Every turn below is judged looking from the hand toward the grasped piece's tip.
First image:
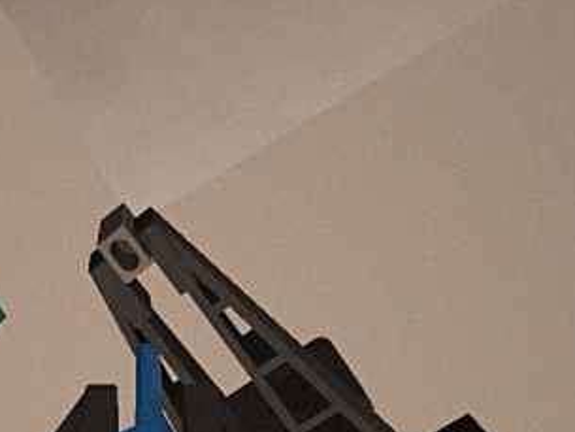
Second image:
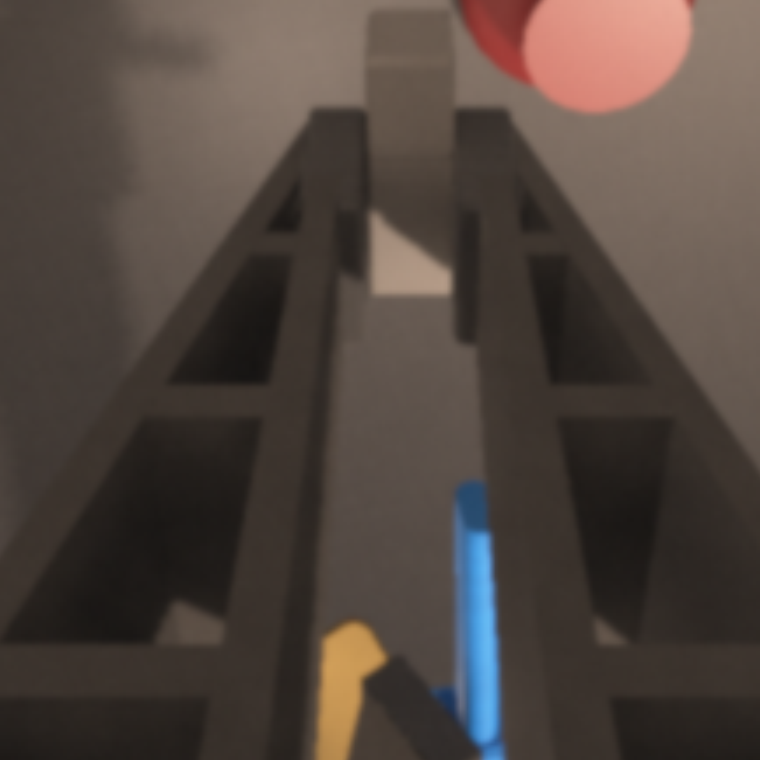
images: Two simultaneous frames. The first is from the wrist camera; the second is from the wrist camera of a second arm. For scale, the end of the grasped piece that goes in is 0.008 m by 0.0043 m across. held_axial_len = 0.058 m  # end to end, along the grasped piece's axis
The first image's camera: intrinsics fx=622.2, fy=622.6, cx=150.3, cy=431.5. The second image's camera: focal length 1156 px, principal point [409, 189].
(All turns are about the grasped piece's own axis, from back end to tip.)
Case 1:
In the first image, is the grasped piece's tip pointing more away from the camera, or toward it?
Away
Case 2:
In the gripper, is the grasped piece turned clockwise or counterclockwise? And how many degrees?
27° counterclockwise
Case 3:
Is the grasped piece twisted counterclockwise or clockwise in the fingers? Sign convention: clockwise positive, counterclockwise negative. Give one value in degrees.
-27
